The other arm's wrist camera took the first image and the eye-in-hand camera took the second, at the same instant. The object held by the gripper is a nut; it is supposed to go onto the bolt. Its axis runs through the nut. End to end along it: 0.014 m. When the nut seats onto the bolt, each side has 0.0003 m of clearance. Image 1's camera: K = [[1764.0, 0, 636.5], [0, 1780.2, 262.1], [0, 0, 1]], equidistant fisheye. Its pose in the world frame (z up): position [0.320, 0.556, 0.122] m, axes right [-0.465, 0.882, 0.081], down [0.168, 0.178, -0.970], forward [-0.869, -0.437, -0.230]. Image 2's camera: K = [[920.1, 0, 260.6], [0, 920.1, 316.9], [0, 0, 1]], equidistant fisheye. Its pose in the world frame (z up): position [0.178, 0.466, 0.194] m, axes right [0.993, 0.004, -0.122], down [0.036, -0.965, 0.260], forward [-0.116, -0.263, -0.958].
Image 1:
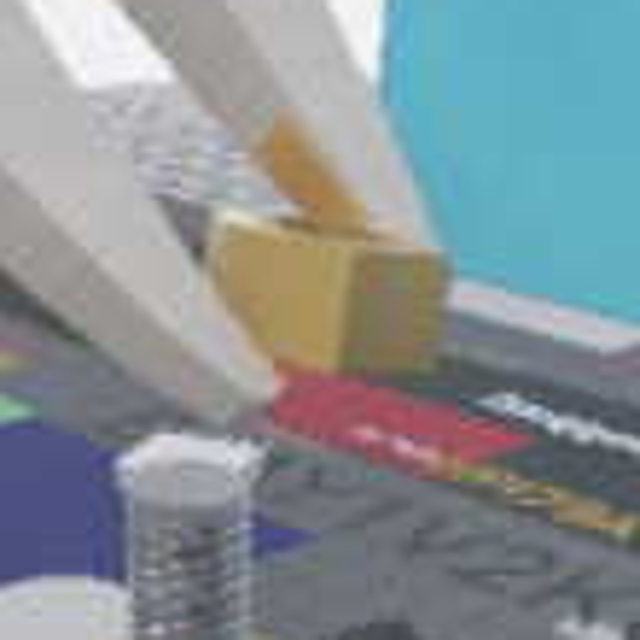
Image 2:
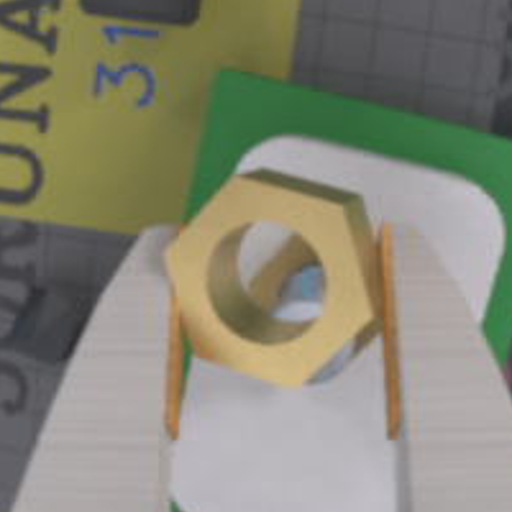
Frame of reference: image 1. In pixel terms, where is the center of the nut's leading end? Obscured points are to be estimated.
(311, 349)
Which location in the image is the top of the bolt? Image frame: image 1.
(188, 479)
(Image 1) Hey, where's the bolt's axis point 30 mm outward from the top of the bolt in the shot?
(191, 238)
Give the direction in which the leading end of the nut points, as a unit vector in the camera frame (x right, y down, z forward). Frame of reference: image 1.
[-0.18, 0.98, 0.08]
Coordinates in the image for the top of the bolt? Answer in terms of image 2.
(309, 342)
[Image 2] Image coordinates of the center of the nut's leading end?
(292, 265)
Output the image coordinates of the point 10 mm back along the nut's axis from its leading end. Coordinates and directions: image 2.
(272, 279)
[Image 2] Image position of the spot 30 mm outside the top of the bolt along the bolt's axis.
(293, 404)
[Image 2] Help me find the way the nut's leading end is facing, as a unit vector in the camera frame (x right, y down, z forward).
[0.29, -0.23, 0.93]
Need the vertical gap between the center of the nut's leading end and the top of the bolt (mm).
20.0 mm
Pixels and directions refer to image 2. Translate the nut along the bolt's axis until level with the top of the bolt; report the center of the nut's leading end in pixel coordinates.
(302, 240)
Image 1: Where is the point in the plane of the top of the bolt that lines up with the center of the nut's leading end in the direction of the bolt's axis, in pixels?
(307, 513)
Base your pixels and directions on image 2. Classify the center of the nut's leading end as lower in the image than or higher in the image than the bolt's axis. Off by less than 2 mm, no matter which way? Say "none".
Higher
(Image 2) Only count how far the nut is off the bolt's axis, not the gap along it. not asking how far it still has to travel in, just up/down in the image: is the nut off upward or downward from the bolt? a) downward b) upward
b
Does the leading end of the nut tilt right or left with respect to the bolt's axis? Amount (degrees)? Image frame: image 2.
Right, 10°
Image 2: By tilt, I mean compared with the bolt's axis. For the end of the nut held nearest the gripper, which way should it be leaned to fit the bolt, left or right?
right
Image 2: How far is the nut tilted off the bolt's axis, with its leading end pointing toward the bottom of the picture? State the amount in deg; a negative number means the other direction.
1
